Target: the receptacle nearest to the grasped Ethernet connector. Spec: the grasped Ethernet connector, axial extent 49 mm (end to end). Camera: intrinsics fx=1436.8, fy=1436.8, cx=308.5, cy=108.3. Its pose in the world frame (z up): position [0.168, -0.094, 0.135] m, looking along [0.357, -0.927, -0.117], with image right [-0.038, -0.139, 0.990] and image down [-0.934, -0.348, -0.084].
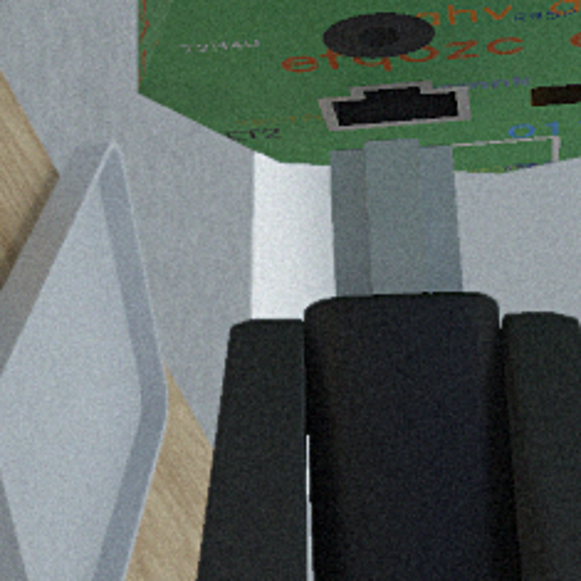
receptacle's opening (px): [395, 109]
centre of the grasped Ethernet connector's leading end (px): [389, 157]
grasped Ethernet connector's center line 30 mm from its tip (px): [408, 475]
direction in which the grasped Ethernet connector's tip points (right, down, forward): [-0.04, -0.93, 0.36]
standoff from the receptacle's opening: 4.8 mm
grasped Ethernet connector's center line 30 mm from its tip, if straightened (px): [408, 475]
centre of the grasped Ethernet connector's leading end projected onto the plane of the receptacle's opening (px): [386, 110]
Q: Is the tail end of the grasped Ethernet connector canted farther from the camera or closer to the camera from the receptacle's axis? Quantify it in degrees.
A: 0.0°
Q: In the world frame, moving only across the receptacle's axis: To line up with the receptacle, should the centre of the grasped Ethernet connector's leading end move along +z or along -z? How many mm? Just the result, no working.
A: +z, 0.9 mm
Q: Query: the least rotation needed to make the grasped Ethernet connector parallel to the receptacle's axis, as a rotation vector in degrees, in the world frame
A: [0, 0, 0]
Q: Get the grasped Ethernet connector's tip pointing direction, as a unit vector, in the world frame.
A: [1.00, 0.00, 0.00]
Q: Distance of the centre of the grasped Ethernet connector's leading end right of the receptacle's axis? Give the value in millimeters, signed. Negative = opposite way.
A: -0.9
